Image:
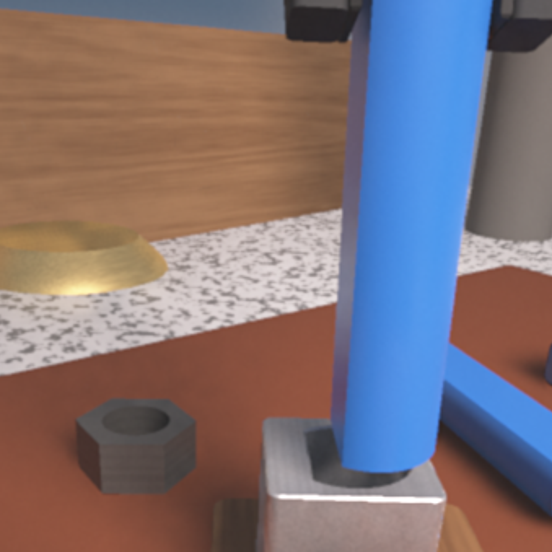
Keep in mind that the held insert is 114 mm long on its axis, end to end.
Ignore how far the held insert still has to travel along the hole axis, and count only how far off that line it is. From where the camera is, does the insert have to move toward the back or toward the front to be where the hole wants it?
back
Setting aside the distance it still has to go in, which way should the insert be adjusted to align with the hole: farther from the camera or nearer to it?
Farther
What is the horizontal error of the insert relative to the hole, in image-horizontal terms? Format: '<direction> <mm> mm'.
right 4.7 mm
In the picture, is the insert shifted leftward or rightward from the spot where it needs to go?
It's shifted rightward.
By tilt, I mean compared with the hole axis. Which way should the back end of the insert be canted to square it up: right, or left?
It should be canted right.
